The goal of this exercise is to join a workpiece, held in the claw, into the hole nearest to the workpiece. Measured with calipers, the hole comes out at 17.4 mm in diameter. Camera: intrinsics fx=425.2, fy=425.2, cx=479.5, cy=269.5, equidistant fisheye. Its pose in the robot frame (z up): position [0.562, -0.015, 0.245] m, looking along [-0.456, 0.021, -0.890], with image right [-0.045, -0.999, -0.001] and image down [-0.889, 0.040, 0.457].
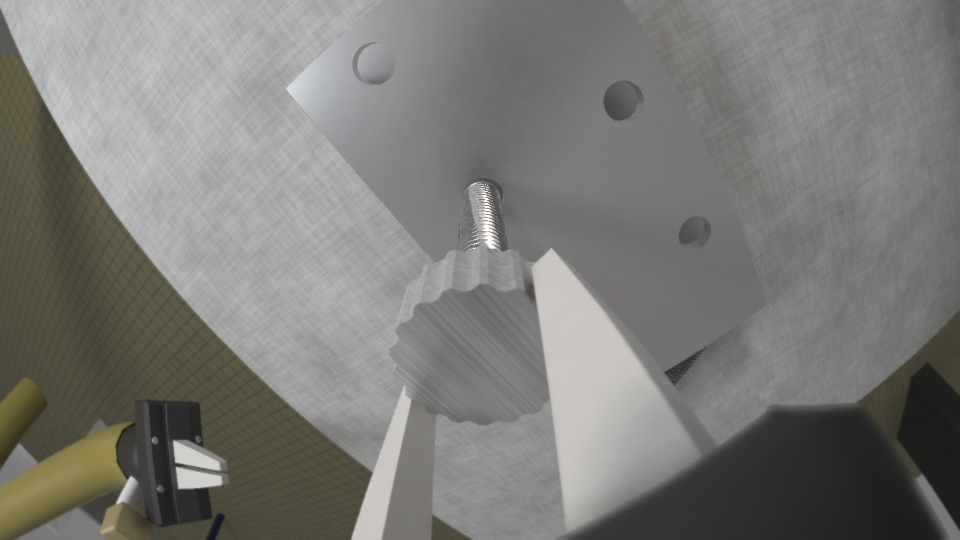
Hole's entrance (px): [483, 198]
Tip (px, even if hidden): [481, 199]
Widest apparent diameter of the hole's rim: 42 px
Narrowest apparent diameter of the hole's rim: 40 px
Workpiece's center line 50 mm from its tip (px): [482, 256]
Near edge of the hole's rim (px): [482, 177]
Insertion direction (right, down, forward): [0.00, -0.46, 0.89]
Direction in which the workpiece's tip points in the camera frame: [0.00, -0.49, 0.87]
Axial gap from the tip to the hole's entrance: 3.8 mm
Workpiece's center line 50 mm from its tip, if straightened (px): [482, 251]
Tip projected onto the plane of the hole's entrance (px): [481, 196]
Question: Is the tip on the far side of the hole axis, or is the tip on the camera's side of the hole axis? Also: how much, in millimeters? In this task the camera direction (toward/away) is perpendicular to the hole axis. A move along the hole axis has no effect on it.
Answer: Camera's side, 0.7 mm
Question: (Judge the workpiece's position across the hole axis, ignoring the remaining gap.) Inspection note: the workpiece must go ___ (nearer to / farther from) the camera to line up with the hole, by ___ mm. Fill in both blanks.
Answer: Farther from, 0.7 mm
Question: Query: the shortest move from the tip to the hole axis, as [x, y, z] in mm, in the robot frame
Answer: [-0.8, -0.5, 0.0]
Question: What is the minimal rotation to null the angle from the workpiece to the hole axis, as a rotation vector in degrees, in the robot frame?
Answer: [0, 2, 0]
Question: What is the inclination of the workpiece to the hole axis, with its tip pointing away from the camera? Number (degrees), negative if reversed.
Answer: -2
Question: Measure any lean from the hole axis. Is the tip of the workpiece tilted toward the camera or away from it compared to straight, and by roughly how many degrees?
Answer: Toward the camera, 2°
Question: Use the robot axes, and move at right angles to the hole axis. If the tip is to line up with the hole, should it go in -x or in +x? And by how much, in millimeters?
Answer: -x, 0.8 mm
